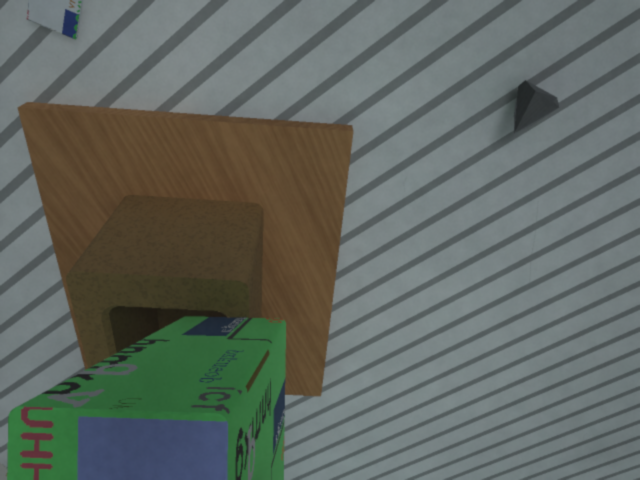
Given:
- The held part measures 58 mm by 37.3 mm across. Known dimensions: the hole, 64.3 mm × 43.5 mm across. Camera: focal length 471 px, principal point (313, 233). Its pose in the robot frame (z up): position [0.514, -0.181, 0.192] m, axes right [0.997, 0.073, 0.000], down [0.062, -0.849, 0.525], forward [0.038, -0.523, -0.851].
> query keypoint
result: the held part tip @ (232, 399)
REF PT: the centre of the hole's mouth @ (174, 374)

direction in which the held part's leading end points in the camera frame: [0.05, 0.00, 1.00]
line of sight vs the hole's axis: 50°
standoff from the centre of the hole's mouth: 1.80 cm
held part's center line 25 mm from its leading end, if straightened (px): (220, 467)
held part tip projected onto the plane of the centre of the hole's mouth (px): (239, 361)

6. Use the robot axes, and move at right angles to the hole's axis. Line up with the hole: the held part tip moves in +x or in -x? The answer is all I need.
-x

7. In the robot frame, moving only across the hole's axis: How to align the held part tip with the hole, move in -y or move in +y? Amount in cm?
0.93 cm -y

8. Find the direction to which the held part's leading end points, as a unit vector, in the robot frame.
[0.09, -0.52, -0.85]

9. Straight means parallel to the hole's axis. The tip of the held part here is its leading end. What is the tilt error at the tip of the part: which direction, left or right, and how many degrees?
Right, 11°

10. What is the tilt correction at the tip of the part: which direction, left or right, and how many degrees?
Left, 11°

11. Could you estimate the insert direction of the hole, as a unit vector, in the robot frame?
[0.00, 0.00, -1.00]

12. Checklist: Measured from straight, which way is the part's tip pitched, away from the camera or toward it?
The tip is pitched 30° away from the camera.

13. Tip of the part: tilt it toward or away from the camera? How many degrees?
Toward, 30°

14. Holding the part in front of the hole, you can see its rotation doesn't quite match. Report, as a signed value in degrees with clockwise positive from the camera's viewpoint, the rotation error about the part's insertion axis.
-4 degrees

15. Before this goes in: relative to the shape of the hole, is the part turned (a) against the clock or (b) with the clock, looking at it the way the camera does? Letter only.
a

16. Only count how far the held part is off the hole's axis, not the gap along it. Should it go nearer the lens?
No

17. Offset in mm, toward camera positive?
14.5 mm
